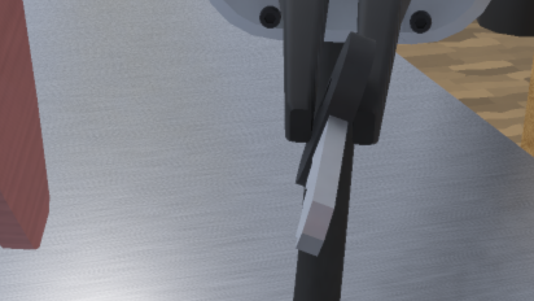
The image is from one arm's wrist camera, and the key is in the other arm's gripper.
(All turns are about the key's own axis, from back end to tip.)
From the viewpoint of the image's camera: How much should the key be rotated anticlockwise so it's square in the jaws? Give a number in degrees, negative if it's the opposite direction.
18
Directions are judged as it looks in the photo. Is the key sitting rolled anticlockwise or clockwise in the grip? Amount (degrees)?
Clockwise, 18 deg
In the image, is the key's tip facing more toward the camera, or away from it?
Toward
